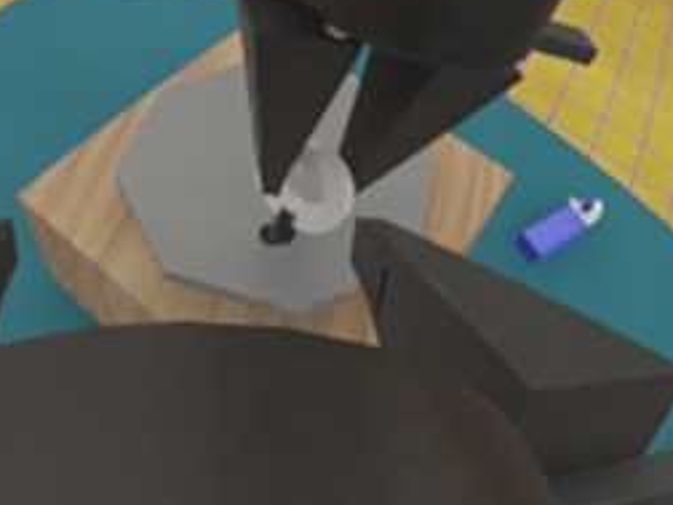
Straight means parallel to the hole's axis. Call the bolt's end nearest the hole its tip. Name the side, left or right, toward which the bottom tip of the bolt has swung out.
left
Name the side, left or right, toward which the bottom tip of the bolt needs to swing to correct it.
right
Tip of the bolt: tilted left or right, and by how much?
Left by 10.5°
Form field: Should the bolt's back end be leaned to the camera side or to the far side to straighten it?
The back end should be leaned 6.4° to the camera side.
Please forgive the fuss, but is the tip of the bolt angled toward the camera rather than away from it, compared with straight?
Yes
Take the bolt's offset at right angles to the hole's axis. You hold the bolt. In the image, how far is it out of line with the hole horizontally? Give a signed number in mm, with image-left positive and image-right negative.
-2.5 mm
